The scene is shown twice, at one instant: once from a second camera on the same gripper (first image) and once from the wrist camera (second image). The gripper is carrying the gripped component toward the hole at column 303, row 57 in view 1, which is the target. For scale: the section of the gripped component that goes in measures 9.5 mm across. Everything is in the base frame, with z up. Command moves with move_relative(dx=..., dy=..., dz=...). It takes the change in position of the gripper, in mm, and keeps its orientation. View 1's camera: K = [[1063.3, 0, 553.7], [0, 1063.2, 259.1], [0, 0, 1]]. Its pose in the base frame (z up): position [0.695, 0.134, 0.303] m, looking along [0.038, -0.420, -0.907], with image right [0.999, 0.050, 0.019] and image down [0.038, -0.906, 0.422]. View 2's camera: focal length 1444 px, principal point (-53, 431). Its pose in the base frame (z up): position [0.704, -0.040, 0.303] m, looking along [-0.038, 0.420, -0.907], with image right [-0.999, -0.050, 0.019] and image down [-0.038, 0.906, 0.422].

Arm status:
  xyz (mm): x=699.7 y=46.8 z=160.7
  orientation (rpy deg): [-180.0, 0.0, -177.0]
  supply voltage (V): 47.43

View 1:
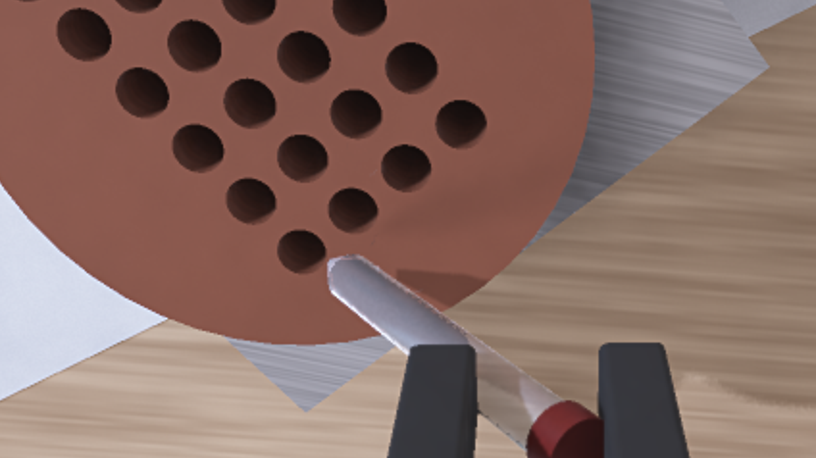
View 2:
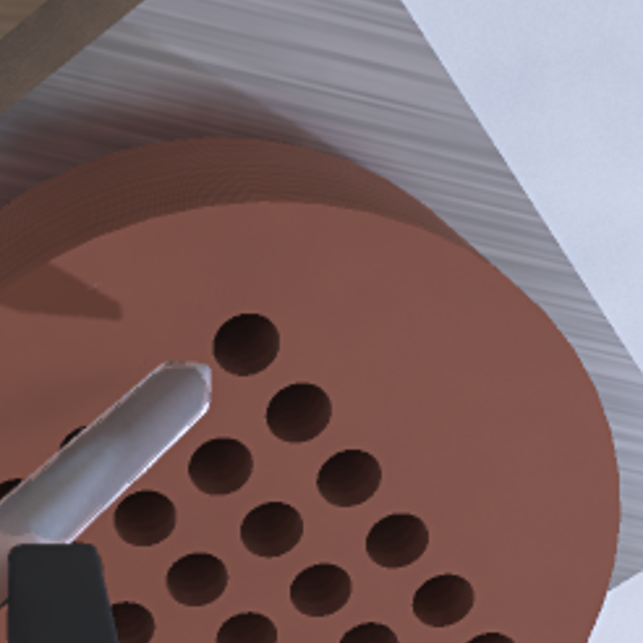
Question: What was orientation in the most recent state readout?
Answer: [-180.0, 0.0, -177.0]
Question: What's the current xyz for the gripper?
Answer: x=699.7 y=46.8 z=160.7
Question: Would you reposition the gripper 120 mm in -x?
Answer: move_relative(dx=-120.0, dy=0.0, dz=0.0)
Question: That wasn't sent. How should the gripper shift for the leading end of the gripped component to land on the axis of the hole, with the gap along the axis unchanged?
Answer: move_relative(dx=-5.5, dy=40.3, dz=0.0)
